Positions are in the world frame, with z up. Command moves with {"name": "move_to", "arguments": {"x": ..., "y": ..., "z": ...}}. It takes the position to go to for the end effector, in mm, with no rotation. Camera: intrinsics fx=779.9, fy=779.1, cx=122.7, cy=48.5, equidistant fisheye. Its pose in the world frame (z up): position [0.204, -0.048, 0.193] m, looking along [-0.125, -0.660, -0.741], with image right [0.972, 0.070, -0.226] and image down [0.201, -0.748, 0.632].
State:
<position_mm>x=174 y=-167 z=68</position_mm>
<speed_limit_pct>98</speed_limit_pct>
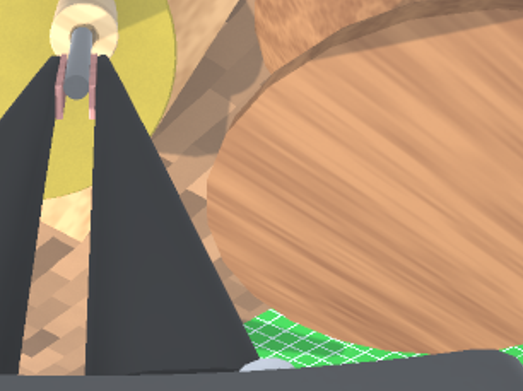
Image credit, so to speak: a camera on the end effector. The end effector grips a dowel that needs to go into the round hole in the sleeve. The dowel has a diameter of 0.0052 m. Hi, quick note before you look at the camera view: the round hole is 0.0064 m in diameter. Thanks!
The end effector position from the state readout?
x=174 y=-167 z=68

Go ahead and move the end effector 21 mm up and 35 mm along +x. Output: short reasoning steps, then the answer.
Now at x=174 y=-167 z=68
Move by x=35 y=0 z=21
x: 174 + 35 = 209
y: -167 + 0 = -167
z: 68 + 21 = 89
Answer: {"name": "move_to", "arguments": {"x": 209, "y": -167, "z": 89}}

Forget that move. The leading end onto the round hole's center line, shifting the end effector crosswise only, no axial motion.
{"name": "move_to", "arguments": {"x": 174, "y": -167, "z": 68}}
